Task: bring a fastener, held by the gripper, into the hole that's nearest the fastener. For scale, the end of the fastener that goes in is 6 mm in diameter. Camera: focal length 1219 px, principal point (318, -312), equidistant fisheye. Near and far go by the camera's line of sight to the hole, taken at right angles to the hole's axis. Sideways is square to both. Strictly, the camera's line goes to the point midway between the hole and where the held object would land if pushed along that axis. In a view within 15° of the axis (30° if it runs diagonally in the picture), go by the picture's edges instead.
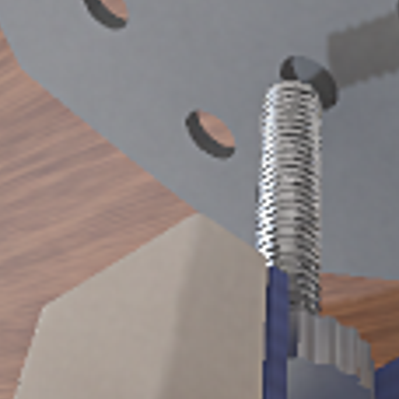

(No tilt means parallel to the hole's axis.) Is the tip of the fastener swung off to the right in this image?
No.
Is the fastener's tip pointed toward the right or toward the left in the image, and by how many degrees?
Toward the left, 27°
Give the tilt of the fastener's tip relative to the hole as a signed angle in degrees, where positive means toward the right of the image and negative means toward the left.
-27°
